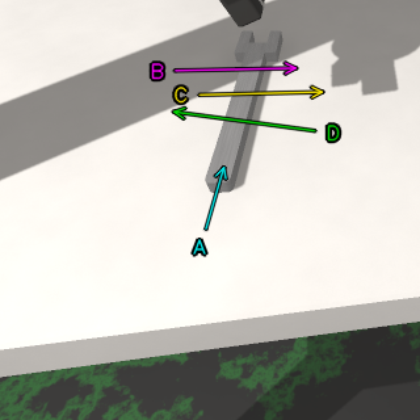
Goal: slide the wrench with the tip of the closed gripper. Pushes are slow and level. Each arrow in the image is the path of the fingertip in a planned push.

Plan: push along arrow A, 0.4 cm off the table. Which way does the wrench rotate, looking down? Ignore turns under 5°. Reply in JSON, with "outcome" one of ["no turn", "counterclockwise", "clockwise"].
{"outcome": "no turn"}
